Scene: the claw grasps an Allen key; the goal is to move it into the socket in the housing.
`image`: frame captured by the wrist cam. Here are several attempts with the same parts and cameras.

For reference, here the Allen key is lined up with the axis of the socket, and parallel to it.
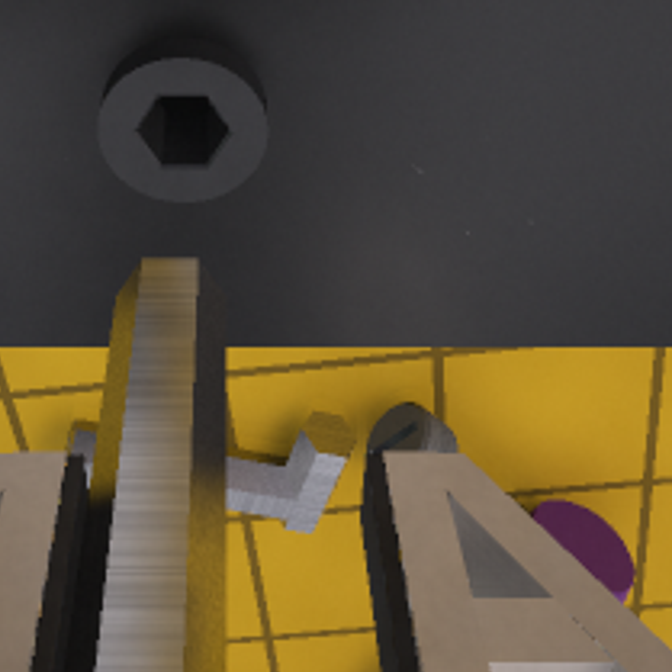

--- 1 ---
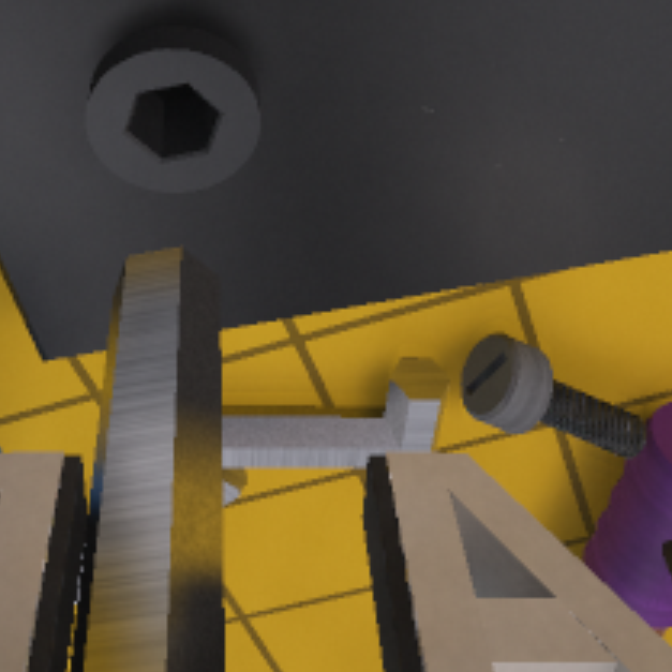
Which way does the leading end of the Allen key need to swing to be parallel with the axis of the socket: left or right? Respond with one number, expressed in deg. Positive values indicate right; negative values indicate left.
0

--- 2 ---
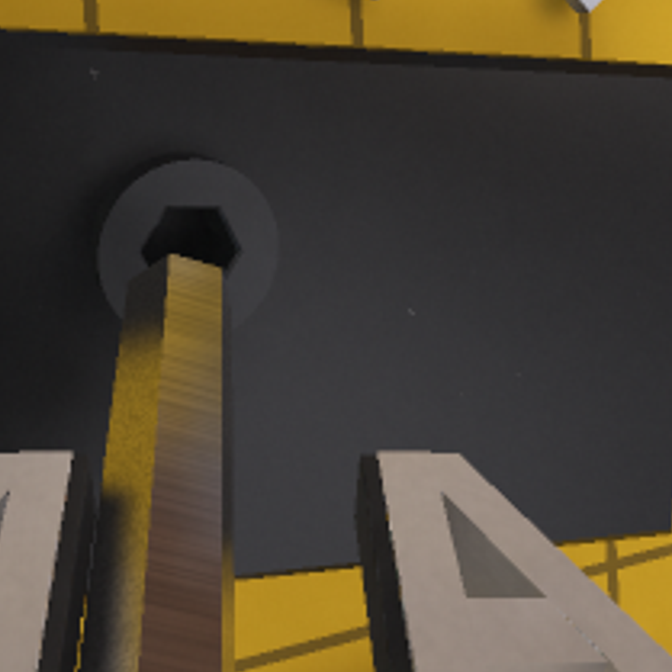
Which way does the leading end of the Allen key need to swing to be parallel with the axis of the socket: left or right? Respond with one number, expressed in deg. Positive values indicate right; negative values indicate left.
-15

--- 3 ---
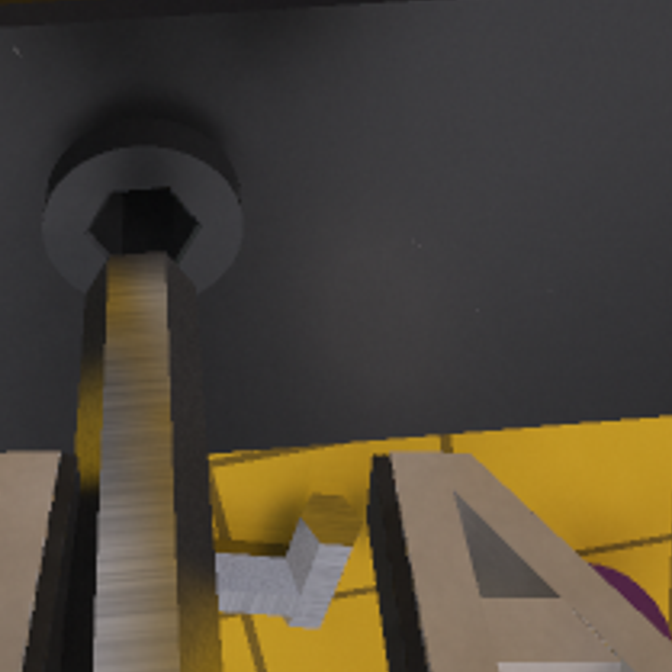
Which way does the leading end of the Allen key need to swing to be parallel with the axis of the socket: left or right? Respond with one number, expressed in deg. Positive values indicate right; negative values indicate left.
1

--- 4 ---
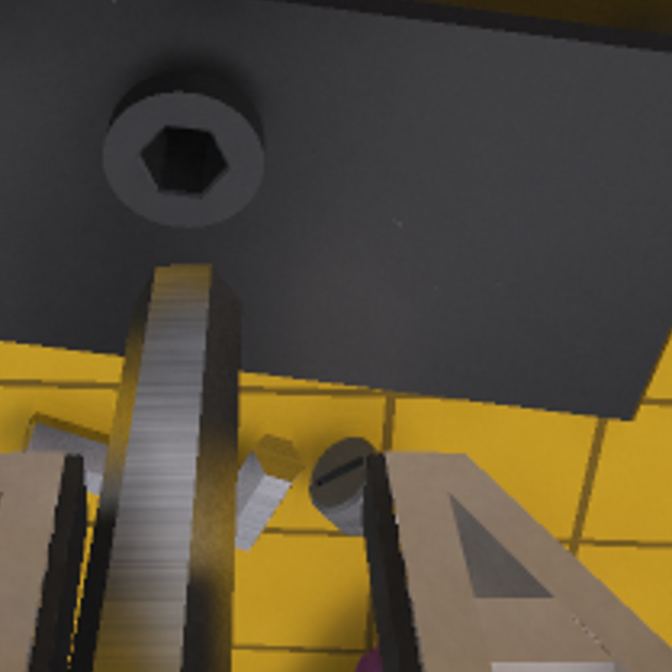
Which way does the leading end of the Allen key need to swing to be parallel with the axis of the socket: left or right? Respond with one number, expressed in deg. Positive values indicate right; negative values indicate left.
1
